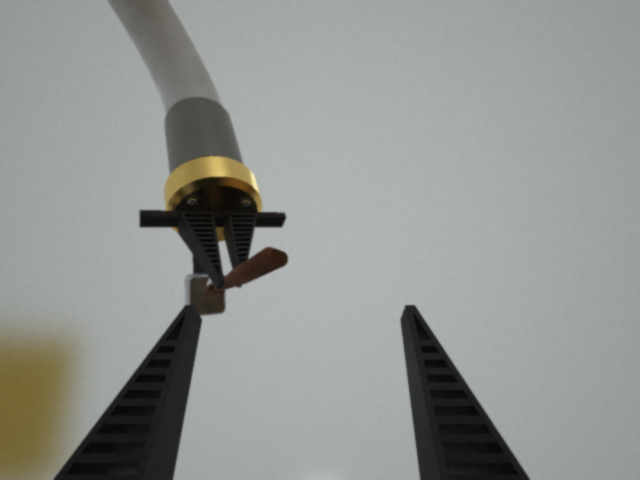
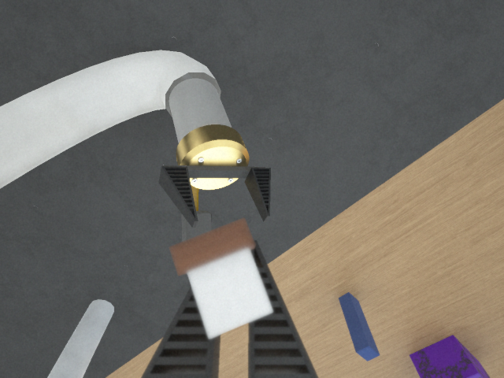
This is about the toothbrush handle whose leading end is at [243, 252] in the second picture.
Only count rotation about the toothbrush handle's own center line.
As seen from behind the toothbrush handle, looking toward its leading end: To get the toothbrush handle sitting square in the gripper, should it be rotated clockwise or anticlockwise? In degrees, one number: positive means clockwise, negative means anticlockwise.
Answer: 21

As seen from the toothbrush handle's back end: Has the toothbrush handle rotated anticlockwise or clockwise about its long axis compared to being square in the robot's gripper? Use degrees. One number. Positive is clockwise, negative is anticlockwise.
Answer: -21

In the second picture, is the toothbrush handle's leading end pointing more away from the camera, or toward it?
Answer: away

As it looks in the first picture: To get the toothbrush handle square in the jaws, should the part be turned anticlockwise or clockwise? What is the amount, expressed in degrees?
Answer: anticlockwise, 21°
